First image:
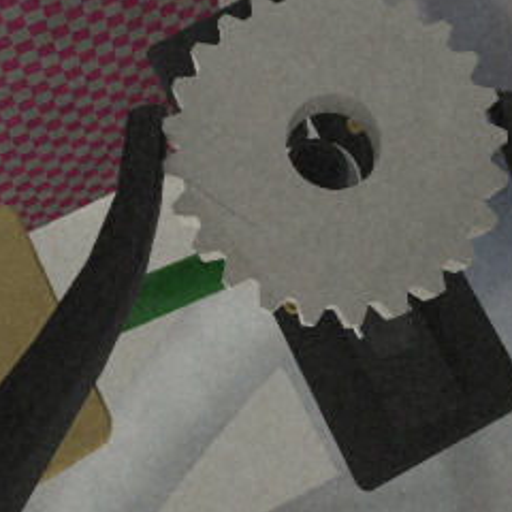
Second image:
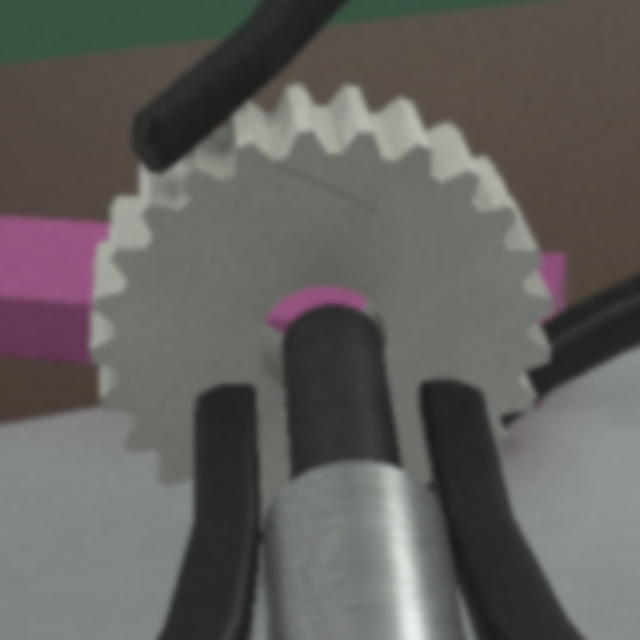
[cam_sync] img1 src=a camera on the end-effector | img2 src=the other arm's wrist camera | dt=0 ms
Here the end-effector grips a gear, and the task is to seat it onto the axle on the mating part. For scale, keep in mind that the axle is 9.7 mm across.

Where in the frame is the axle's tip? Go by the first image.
(315, 170)
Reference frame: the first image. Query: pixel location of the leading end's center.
(329, 156)
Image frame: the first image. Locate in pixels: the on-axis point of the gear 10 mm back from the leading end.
(333, 143)
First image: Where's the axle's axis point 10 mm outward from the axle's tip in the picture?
(314, 164)
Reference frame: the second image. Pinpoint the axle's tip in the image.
(330, 337)
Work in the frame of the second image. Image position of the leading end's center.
(322, 343)
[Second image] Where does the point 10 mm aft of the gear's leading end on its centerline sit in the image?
(312, 294)
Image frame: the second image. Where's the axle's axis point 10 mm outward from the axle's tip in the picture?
(324, 280)
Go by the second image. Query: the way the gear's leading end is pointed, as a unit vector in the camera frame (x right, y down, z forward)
[0.04, 0.40, -0.92]
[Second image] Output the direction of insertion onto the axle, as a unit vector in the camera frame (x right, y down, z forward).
[-0.01, 0.48, -0.88]
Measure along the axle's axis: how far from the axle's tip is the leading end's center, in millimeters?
3 mm
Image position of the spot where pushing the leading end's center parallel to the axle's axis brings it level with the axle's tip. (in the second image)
(324, 359)
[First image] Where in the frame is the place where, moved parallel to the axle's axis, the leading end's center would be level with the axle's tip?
(329, 158)
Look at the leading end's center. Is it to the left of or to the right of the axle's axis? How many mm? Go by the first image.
Right, 2 mm
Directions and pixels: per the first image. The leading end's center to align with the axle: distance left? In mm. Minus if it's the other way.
2
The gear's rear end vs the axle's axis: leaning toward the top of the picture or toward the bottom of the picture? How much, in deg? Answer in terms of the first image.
Up, 5 deg
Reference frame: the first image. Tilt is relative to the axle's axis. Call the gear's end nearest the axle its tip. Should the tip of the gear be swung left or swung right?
It should be swung right.
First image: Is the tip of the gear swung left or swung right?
It's swung left.
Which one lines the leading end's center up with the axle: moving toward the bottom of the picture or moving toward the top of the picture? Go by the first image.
Down
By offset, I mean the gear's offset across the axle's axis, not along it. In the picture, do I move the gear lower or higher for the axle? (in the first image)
Move it lower in the picture.
